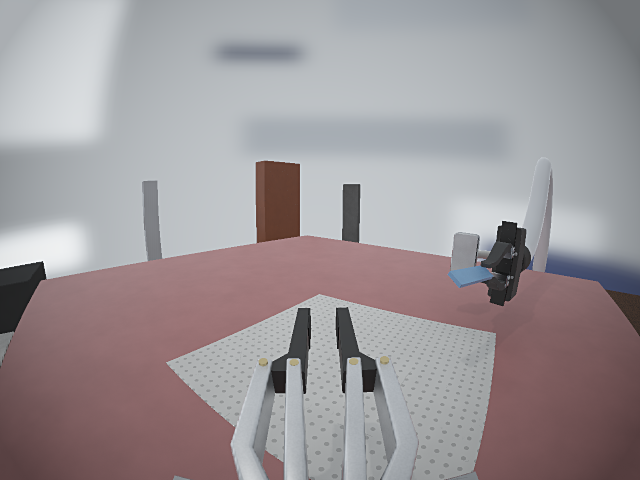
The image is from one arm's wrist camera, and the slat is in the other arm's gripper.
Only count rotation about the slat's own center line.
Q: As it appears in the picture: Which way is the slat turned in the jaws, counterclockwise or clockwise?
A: clockwise
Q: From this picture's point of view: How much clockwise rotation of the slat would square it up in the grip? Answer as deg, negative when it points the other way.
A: -30
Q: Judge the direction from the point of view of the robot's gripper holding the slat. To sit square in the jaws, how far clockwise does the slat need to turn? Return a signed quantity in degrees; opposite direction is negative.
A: 30
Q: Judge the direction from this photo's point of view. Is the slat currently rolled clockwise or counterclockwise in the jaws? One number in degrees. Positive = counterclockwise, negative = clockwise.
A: -30
